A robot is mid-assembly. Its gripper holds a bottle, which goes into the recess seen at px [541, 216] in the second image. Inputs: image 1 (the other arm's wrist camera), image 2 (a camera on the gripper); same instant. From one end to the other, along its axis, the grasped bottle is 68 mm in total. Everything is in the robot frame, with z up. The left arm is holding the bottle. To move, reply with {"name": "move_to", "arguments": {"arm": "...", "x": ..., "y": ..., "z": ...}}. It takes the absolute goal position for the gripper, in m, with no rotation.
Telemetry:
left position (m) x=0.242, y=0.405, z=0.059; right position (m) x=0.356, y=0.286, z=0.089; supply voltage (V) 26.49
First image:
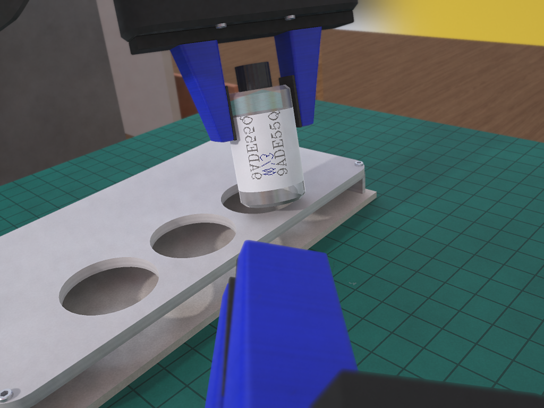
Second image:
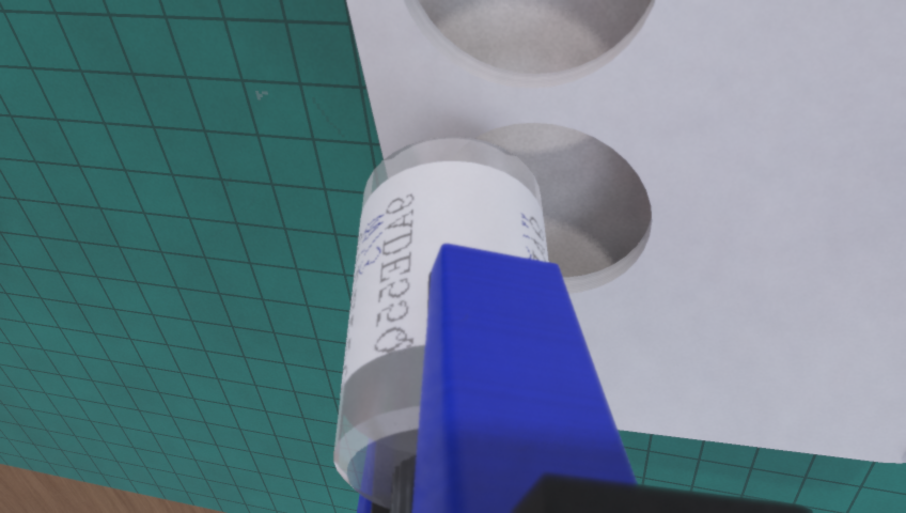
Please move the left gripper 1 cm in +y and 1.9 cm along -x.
{"name": "move_to", "arguments": {"arm": "left", "x": 0.223, "y": 0.415, "z": 0.059}}

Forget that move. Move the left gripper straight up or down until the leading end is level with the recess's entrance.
{"name": "move_to", "arguments": {"arm": "left", "x": 0.242, "y": 0.405, "z": 0.055}}
